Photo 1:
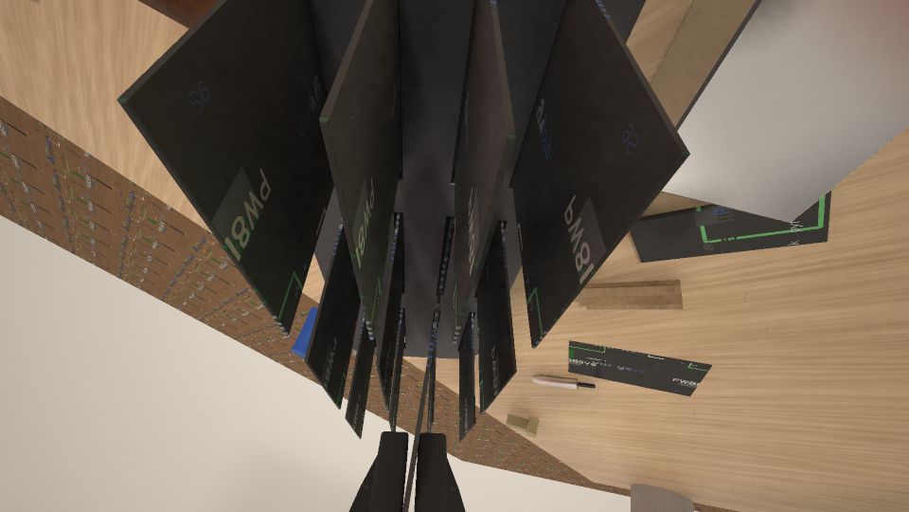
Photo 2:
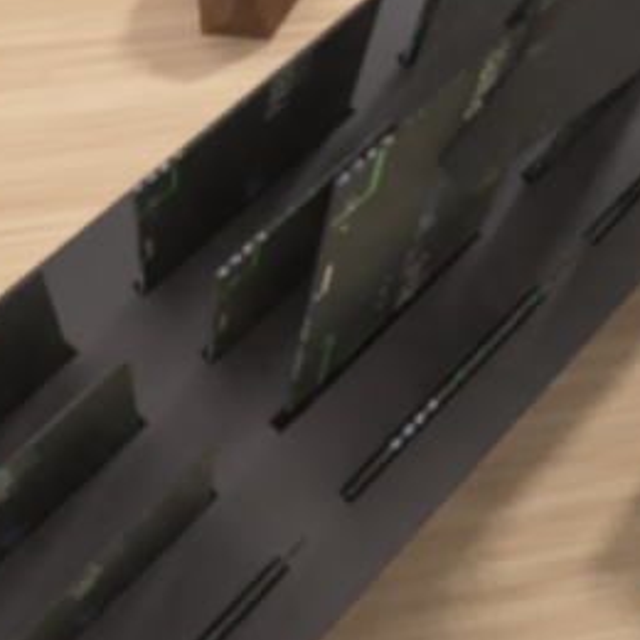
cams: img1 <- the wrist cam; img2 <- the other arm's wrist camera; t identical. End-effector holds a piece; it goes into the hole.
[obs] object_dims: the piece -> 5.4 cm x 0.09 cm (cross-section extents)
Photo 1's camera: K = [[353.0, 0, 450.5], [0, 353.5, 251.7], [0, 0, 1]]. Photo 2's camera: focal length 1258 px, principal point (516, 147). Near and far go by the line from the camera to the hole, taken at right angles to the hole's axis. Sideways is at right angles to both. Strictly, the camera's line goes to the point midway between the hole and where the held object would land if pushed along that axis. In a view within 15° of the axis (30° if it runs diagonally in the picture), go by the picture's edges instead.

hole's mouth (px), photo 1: (444, 262)
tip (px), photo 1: (444, 268)
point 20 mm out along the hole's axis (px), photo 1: (442, 306)
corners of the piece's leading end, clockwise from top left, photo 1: (450, 221), (452, 222), (440, 303), (438, 303)
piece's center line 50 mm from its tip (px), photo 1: (424, 394)
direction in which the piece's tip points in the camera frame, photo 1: [0.11, -0.74, 0.66]
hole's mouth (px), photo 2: (381, 323)
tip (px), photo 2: (389, 313)
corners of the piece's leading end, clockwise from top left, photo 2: (290, 404), (474, 229), (477, 232), (294, 408)
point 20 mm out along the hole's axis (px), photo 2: (397, 295)
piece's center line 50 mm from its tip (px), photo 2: (434, 189)
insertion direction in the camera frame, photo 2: [-0.24, 0.38, 0.89]
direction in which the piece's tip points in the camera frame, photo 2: [-0.23, 0.50, 0.84]
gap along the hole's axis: 3.6 mm
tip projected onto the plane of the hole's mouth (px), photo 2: (386, 318)
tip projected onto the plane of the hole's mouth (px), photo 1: (444, 260)
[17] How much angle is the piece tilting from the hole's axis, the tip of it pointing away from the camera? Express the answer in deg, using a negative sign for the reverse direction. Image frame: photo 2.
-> -7
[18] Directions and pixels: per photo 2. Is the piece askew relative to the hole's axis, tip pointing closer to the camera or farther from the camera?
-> closer
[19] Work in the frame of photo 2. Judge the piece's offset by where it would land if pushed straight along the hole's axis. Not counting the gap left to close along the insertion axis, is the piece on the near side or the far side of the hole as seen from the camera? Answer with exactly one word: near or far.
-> far
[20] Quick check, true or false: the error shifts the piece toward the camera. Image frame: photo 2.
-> False
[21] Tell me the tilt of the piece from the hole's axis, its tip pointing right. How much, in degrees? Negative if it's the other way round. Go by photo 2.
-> 4
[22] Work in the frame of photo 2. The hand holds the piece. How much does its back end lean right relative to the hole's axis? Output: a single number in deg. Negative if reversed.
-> -4
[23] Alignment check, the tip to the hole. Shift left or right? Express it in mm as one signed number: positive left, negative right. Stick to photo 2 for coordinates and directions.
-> 0.4
